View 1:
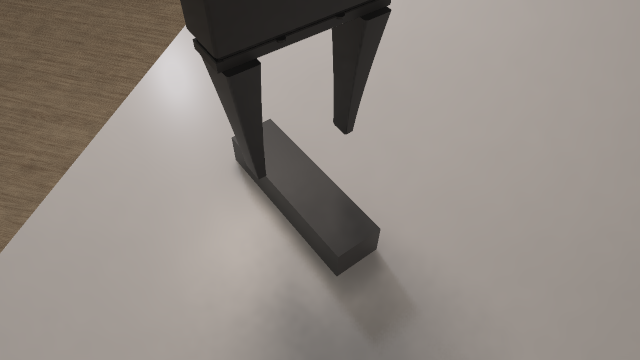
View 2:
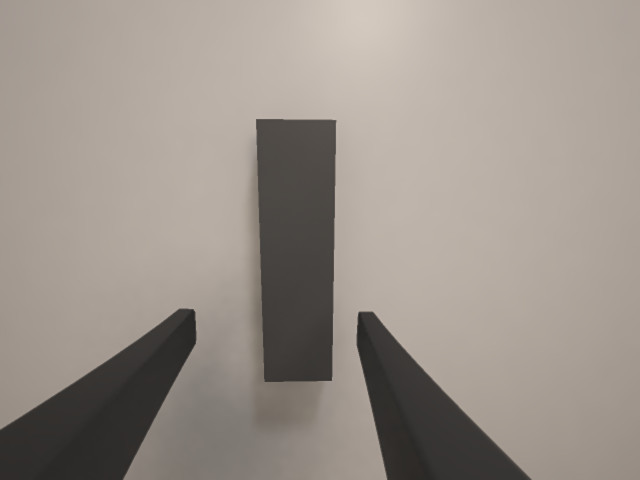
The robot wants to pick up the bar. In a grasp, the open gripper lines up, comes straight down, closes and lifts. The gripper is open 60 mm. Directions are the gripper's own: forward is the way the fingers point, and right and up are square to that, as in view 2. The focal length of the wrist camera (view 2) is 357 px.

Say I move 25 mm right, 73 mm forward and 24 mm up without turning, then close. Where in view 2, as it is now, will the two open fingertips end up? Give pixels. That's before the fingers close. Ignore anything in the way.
[280, 225] and [386, 228]

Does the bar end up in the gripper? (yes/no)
no

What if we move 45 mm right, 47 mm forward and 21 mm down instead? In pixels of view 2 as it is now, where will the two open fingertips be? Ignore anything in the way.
[313, 322] and [427, 323]

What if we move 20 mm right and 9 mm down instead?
[250, 348] and [407, 349]
